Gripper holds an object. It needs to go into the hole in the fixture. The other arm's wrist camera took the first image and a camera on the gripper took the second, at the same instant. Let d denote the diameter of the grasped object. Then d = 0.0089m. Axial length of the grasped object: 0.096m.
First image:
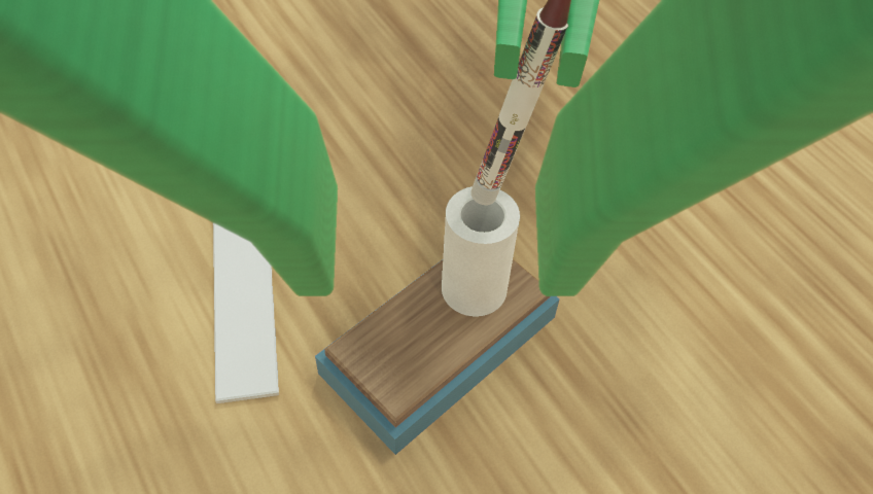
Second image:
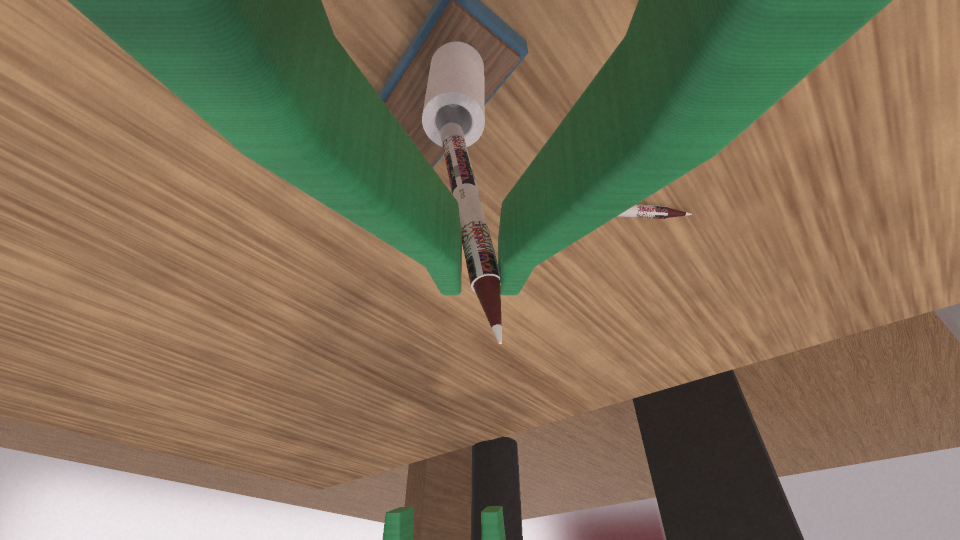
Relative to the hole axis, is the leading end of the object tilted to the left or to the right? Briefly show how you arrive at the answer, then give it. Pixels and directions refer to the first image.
Leading end at (482, 196)
50 mm back along its center line: (524, 91)
If it were straight, that would be at (495, 85)
The difference has a component of 29.5 px to the right
At about 3.48 px/mm, that's 29.5 / 3.48 = 8.5 mm
Its tail end leans asin(8.5 / 50) = 10° that way, so its leading end points to the left
Final answer: Left
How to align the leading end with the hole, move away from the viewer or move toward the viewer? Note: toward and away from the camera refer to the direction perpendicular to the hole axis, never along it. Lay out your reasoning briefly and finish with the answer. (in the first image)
The first image: leading end at (482, 196), hole at (482, 213)
The second image: leading end at (451, 131), hole at (453, 122)
Let g be the gap along the axis, d the offset away from the first image's camera, and s the offset to the right in the first image
s ≈ -0.6 mm
In the first image it looks 5.9 mm out along the axis: 0.63 g + 0.78 d = 5.9
In the second image it looks 3.5 mm out along the axis: 0.51 g - 0.85 d - 0.13 s = 3.5
Solving: g = 8.2 mm, d = 0.9 mm
Final answer: Toward
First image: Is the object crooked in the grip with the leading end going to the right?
No
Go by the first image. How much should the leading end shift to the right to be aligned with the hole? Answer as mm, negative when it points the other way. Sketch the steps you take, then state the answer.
Leading end at (482, 196), hole at (482, 213)
Gap along the axis ≈ 8.3 mm
Pushed straight in, it lands at (481, 211)
Its miss has a component of 1.7 px to the left
Scale that way ≈ 2.91 px/mm
Offset = 1.7 / 2.91 = 0.6 mm
Final answer: 0.6
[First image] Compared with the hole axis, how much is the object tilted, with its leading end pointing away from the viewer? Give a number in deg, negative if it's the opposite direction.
1
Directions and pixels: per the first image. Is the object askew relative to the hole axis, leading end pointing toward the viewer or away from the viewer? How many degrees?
Away, 1 degree
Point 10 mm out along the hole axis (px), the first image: (484, 195)
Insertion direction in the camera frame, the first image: [-0.03, 0.59, 0.81]
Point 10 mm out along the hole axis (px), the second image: (452, 136)
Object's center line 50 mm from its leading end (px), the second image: (471, 218)
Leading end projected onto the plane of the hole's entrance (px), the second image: (451, 120)
